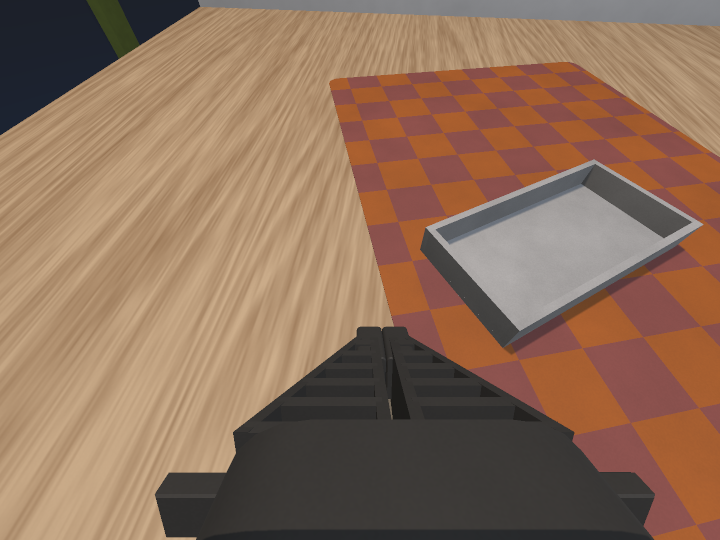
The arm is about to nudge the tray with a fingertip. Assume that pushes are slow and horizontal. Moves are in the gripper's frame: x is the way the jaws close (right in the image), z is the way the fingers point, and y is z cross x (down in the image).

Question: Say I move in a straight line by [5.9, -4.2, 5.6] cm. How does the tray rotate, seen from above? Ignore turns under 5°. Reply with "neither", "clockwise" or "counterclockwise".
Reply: clockwise

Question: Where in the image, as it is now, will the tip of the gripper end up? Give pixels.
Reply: [474, 233]
